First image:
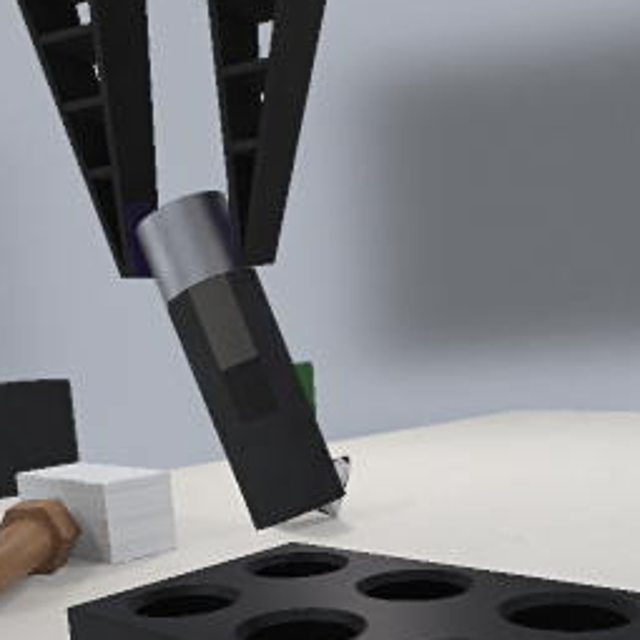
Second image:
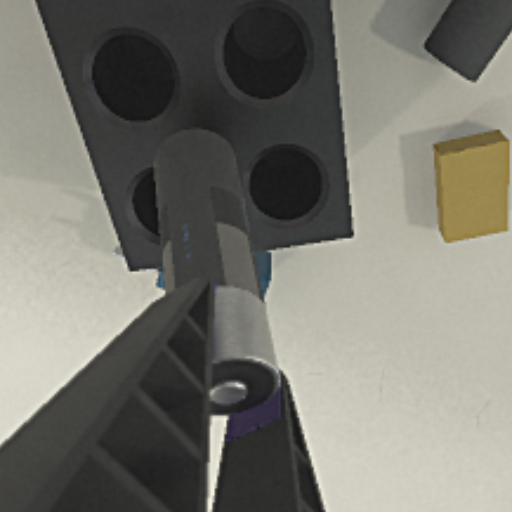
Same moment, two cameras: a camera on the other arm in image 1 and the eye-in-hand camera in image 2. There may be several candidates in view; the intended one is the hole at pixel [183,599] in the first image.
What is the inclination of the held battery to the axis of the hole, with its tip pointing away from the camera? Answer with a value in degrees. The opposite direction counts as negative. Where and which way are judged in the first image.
-10

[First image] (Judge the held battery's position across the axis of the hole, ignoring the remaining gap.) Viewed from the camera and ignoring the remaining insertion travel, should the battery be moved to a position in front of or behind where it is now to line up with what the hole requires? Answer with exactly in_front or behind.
in_front

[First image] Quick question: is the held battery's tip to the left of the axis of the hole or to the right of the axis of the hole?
Right

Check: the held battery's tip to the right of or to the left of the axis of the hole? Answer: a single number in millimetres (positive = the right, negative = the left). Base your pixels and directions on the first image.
27
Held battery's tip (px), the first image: (301, 513)
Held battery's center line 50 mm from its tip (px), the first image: (215, 299)
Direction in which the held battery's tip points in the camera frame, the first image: [0.38, 0.93, 0.00]
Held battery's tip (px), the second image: (194, 164)
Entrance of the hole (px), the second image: (285, 188)
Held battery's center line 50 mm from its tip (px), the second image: (216, 312)
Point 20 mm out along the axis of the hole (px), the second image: (286, 217)
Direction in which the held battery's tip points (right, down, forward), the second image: [-0.16, -0.82, 0.55]
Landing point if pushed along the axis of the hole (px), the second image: (200, 142)
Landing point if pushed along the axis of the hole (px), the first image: (307, 587)

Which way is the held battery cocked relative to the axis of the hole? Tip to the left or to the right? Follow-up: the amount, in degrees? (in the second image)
Left, 11°

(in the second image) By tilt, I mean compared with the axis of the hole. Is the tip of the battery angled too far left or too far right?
Too far left
